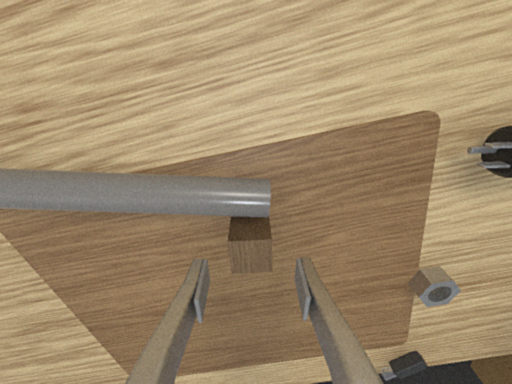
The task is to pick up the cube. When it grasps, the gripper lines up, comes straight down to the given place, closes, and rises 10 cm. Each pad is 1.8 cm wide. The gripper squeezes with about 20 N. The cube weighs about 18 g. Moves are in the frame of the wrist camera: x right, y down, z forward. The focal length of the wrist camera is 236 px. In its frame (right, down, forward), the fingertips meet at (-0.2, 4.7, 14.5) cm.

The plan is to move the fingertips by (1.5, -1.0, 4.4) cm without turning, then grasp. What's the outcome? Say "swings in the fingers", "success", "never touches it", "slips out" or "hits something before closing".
hits something before closing
